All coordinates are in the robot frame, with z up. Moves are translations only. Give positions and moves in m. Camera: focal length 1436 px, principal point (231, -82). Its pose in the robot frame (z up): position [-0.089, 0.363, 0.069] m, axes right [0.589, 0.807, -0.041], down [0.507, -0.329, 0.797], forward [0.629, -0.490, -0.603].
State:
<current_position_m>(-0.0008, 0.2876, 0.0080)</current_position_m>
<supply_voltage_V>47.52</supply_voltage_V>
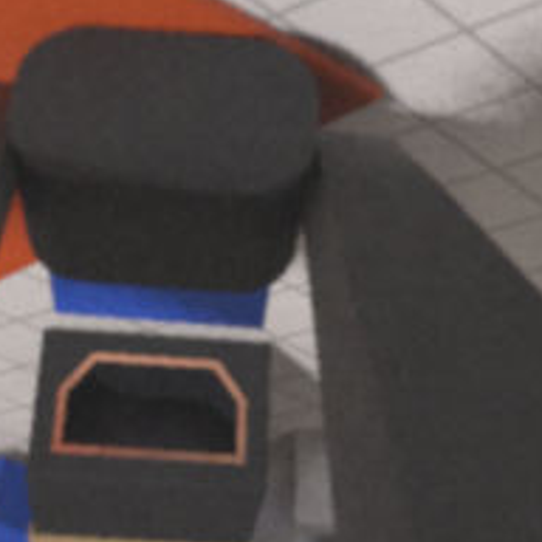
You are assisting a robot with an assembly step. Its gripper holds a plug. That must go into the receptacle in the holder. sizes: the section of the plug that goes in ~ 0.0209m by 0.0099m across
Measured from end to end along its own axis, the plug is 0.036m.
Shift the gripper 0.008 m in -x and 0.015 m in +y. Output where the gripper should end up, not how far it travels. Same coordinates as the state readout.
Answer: (-0.0088, 0.3026, 0.0080)
